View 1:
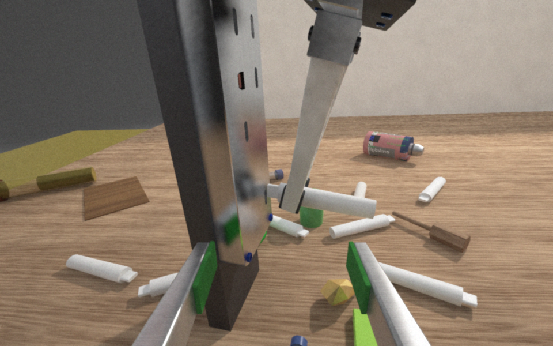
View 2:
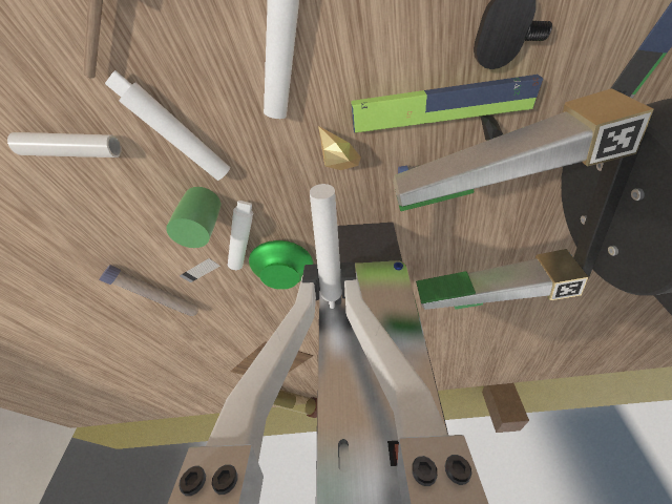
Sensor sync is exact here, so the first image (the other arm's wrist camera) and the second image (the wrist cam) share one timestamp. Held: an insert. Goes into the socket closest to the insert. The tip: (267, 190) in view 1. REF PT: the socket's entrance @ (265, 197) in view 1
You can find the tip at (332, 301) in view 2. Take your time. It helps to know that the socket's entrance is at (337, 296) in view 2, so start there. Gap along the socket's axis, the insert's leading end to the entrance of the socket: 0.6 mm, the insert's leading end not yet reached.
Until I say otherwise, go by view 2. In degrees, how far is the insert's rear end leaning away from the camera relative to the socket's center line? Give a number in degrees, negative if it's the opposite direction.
6
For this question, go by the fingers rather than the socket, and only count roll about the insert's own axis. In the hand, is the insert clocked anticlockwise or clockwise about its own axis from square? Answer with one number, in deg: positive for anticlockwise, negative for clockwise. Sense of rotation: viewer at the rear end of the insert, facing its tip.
0
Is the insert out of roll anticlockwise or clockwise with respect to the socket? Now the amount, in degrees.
0°
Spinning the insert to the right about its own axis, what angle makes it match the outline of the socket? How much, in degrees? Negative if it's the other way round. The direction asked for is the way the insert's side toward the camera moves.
0
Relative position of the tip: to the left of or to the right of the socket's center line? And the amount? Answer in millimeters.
left, 3 mm
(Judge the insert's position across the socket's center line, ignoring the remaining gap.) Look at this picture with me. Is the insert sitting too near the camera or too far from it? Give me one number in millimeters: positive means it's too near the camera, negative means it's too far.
+4 mm
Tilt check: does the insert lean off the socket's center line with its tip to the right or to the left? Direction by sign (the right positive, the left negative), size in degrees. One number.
-1
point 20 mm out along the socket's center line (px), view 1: (294, 199)
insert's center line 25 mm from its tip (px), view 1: (303, 196)
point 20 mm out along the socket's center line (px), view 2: (335, 274)
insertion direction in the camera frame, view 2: [0.06, 0.68, 0.73]
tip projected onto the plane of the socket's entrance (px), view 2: (332, 302)
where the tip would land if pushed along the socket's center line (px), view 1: (266, 190)
